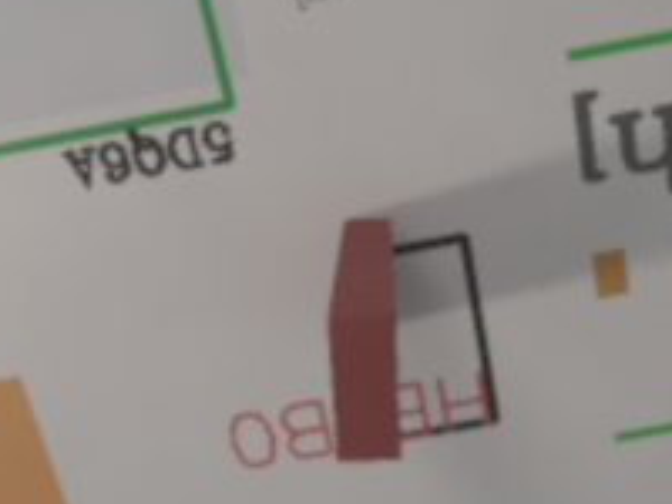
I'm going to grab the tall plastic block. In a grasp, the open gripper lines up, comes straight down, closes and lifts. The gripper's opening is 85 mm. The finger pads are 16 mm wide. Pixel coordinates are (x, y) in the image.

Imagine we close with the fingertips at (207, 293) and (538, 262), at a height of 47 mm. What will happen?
It's held firmly, and lifts cleanly.
